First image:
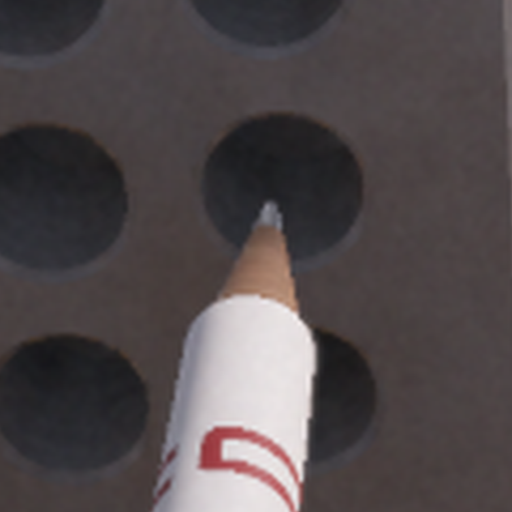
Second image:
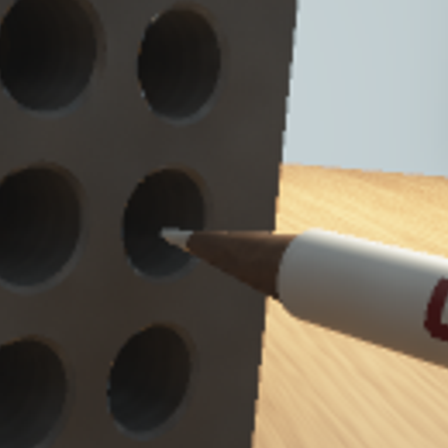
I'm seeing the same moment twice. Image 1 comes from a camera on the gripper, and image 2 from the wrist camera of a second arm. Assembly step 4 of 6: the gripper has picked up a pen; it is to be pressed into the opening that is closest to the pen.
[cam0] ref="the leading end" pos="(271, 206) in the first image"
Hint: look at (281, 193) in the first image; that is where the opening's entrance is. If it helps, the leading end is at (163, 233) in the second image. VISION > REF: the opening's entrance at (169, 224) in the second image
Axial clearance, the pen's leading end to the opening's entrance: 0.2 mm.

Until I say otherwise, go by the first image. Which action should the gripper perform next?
It's lined up and straight, so slide it straight in.
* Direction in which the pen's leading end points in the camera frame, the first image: [0.02, -0.30, 0.95]
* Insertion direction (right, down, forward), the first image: [0.02, -0.30, 0.95]
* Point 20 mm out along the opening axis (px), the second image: (279, 254)
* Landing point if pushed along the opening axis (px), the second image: (162, 233)
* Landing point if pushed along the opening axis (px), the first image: (271, 206)
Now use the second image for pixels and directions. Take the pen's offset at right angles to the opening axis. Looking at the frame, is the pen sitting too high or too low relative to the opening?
Too low
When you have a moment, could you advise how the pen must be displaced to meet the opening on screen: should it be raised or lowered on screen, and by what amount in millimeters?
Raised, 1 mm
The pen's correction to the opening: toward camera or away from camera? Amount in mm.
Away from camera, 1 mm.
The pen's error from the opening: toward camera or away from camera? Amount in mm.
Toward camera, 1 mm.
